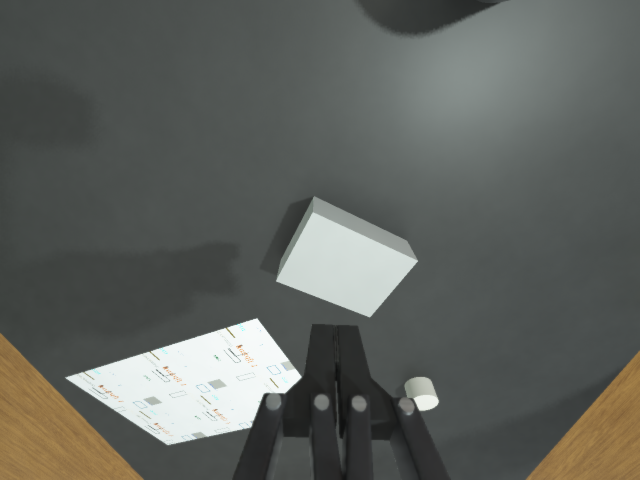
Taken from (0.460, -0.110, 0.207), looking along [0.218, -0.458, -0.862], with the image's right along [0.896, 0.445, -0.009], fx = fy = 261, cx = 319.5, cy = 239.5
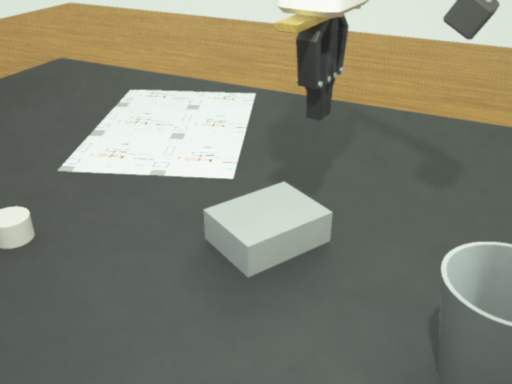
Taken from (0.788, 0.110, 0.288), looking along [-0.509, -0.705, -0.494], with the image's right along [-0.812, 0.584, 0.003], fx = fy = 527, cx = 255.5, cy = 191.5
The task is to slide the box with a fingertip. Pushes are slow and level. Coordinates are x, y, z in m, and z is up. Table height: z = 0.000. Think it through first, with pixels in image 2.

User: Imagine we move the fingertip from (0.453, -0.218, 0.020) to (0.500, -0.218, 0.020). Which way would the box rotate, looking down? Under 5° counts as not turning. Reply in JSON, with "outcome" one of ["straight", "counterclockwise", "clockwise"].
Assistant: Center of mass: (267, 225)
Path: (334, 197) to (298, 211)
Looking along the push, its line passes 0.002 m left of the center of mass.
That leaves almost no lever to turn it.
Answer: {"outcome": "straight"}
